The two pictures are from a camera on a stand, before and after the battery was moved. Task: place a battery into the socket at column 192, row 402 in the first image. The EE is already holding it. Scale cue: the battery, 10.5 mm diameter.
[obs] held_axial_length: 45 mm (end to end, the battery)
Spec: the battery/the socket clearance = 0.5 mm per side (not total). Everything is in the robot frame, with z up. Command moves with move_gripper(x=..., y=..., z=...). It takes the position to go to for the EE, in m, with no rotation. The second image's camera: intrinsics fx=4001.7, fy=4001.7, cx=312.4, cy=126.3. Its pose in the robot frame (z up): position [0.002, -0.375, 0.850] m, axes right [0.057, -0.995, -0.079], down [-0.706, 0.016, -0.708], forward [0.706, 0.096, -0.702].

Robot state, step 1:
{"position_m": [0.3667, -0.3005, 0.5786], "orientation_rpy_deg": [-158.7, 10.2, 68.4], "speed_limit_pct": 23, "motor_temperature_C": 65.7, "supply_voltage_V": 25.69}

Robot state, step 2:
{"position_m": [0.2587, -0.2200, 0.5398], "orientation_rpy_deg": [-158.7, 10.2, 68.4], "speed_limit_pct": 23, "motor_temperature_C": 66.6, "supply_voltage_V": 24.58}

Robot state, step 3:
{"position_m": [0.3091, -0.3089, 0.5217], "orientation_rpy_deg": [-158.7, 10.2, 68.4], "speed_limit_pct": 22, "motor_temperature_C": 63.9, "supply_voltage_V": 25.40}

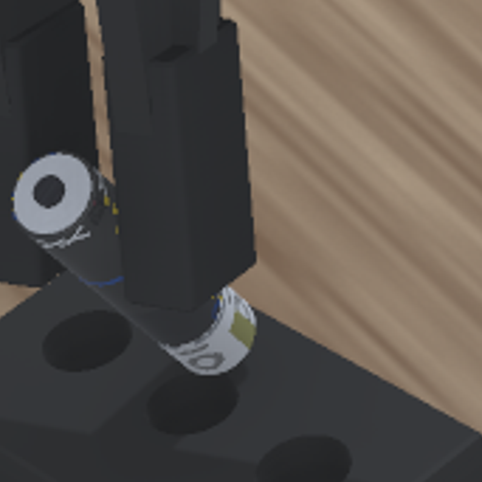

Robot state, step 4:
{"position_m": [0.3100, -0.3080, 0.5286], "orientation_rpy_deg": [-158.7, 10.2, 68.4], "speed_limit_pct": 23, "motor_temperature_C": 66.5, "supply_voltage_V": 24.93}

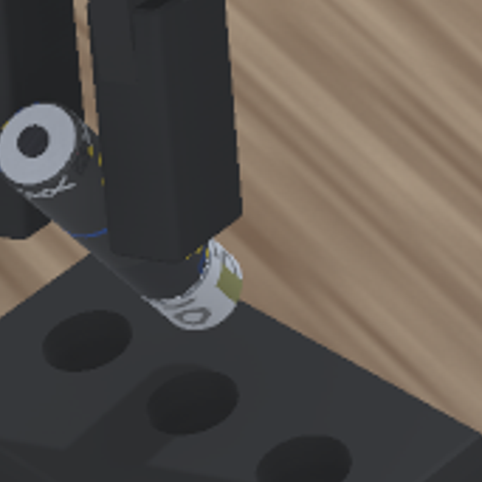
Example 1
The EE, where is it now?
[0.3100, -0.3080, 0.5286]
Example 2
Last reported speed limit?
23%
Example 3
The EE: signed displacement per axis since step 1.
[-0.0567, -0.0075, -0.0500]
